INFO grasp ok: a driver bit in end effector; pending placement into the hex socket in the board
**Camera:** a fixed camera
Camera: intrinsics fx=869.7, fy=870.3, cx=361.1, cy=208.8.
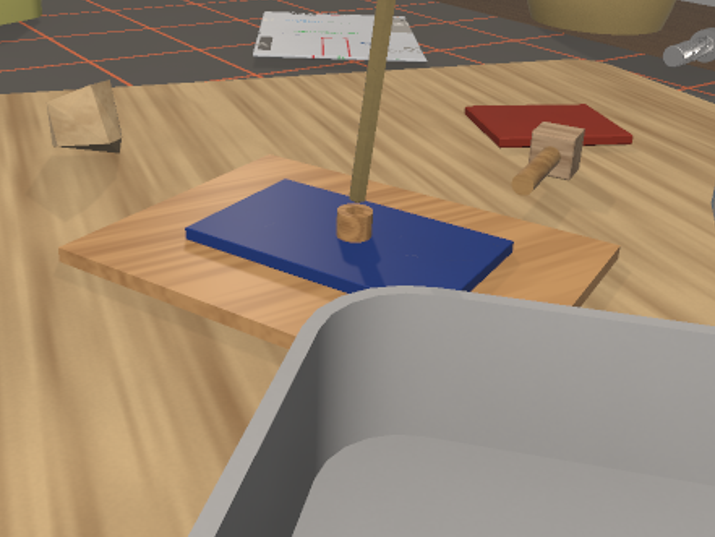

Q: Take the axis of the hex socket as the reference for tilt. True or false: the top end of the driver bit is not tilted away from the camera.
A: True
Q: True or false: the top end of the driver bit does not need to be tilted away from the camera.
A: False
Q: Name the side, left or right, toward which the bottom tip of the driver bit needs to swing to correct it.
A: right
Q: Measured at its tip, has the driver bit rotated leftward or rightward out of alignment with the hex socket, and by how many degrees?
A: Leftward, 4.9°
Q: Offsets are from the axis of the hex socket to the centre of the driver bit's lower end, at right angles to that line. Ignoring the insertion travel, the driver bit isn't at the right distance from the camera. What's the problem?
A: It's too far from the camera.
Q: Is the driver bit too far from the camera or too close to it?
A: Too far from the camera, by 2 mm.
